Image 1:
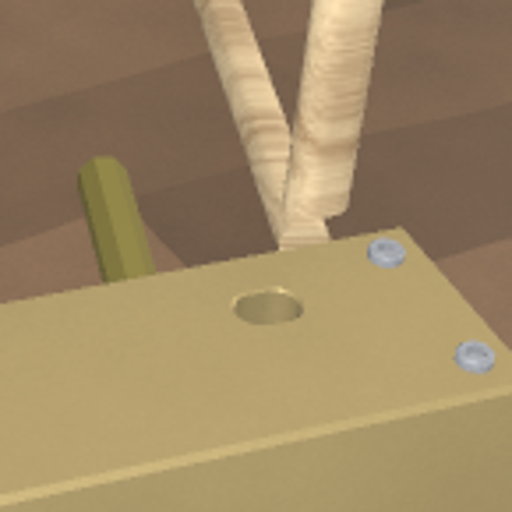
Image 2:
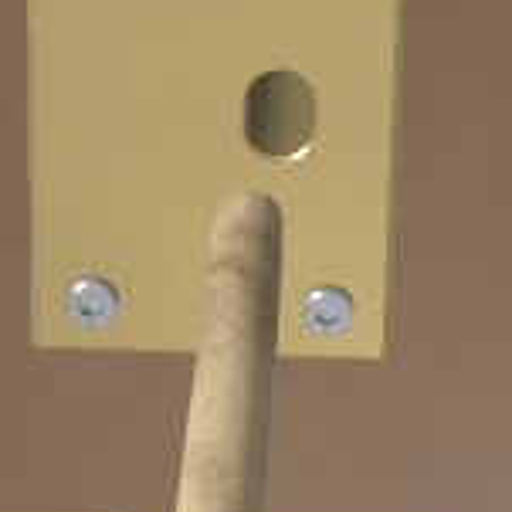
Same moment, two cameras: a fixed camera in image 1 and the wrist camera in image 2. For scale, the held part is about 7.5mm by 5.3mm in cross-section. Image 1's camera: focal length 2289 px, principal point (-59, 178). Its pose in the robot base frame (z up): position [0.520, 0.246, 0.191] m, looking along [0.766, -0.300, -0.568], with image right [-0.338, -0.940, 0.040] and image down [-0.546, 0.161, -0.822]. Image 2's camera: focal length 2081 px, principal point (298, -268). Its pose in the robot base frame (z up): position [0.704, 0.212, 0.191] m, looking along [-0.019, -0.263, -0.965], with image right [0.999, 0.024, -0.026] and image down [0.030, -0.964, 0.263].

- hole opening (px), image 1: (267, 306)
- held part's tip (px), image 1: (314, 203)
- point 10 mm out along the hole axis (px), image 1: (278, 235)
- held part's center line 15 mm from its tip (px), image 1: (333, 89)
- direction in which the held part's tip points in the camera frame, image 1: [-0.04, 0.82, 0.57]
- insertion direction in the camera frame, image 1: [-0.04, 0.82, 0.57]
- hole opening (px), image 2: (280, 115)
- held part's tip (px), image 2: (249, 234)
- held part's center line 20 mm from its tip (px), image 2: (234, 380)
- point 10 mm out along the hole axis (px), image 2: (275, 171)
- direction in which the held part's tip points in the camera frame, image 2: [0.03, -0.26, 0.96]
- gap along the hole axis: 15.0 mm
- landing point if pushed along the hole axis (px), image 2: (257, 145)
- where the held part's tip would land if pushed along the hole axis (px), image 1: (297, 311)
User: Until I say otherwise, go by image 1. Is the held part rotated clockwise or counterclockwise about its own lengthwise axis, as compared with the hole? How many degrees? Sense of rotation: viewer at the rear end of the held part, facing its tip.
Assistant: 2° counterclockwise
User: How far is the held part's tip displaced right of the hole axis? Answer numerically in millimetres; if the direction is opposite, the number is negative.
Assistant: +3.3
